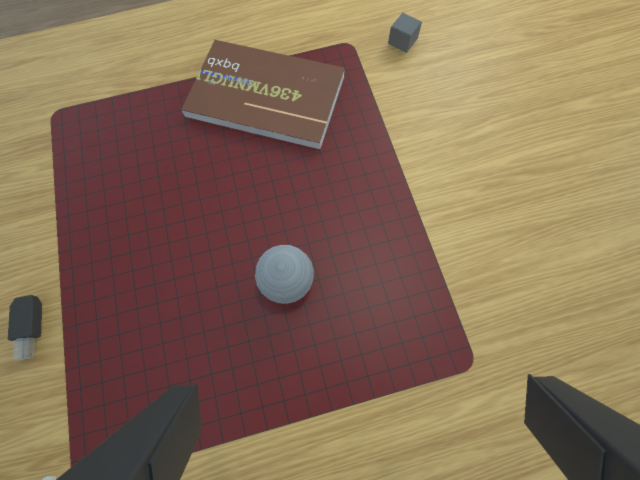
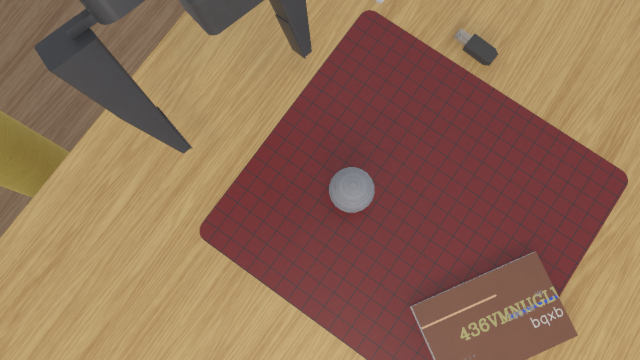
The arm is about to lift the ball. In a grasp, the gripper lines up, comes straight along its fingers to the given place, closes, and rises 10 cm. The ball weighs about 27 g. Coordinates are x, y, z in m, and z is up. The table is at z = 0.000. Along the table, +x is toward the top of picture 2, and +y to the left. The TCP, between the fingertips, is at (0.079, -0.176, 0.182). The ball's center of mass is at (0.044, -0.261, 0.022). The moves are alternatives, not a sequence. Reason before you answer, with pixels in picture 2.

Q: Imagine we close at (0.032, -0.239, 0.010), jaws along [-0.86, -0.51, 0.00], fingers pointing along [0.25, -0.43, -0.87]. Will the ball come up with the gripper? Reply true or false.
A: Open fingertips: (303, 160) and (355, 247)
Their height above the table: 0.010 m
Way in: clear.
The fingers overlap it by 0.009 m from their tips.
They meet a corner or a slope.
That's too steep for friction to hold.
Answer: false

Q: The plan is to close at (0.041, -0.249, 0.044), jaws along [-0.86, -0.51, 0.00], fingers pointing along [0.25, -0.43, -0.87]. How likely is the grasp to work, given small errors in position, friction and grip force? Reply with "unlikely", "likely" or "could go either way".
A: Open fingertips: (313, 143) and (368, 235)
Their height above the table: 0.044 m
Way in: clear.
Between the pads: nothing. They close 0.002 m short of it.
Answer: unlikely
